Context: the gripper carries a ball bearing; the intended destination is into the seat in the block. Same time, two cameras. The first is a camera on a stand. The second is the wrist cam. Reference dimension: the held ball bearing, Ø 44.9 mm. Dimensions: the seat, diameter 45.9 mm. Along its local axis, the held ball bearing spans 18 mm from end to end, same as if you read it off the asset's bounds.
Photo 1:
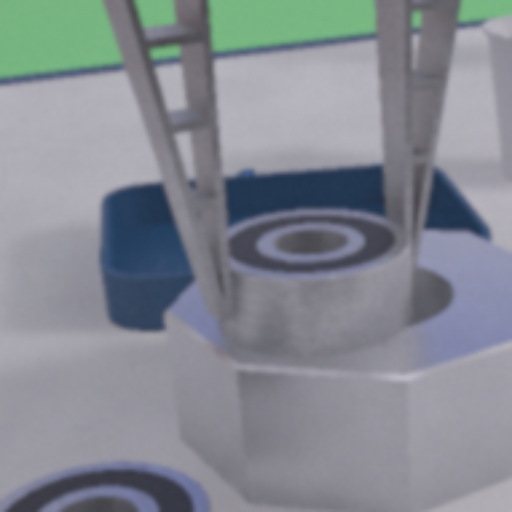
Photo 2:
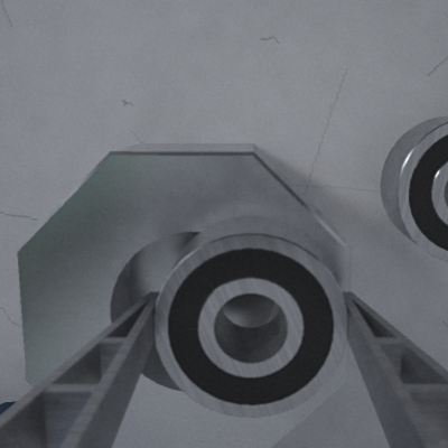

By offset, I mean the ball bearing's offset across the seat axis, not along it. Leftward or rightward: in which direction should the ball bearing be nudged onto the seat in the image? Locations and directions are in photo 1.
Rightward
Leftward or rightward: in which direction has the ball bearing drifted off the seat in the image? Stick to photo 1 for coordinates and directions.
Leftward
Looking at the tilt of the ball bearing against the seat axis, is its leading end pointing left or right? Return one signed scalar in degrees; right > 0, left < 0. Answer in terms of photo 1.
0.0
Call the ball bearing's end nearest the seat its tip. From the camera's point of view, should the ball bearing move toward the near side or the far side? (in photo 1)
Toward the far side.
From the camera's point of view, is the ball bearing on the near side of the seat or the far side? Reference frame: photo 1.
The near side.
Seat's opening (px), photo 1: [359, 294]
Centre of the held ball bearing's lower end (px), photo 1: [315, 315]
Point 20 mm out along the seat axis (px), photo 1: [356, 215]
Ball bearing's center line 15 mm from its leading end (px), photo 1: [311, 254]
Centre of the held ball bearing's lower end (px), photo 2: [250, 297]
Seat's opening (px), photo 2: [195, 314]
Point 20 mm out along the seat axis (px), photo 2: [184, 352]
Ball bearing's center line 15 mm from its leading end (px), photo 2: [250, 322]
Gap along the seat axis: 0.2 mm
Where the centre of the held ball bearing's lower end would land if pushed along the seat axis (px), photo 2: [250, 297]
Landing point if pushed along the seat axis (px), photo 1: [315, 315]
